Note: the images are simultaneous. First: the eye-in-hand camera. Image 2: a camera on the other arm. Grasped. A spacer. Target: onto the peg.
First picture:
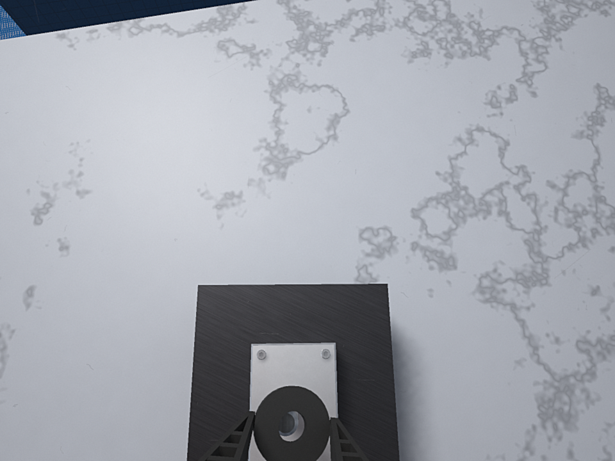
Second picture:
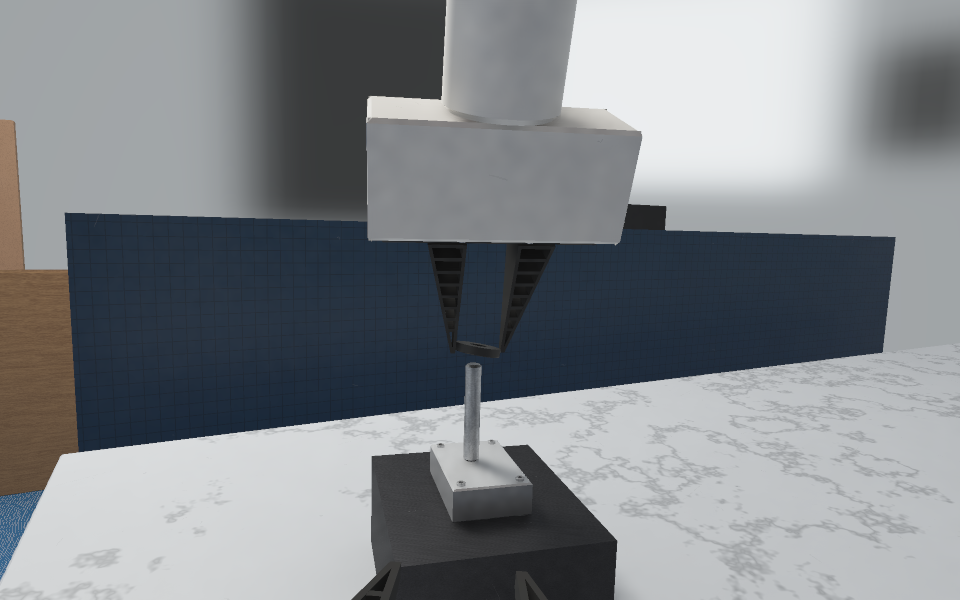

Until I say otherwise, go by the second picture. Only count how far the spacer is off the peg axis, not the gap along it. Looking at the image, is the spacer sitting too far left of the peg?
No
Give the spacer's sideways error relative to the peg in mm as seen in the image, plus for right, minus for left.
+1.8 mm
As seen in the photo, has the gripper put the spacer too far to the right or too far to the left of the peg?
It has put it too far to the right.
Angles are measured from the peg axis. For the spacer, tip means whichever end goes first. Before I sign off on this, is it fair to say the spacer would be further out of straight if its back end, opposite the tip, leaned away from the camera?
Yes
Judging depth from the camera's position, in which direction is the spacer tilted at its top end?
Away from the camera's position
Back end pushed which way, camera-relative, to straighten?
Toward the camera.
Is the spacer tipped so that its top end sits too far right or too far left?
right
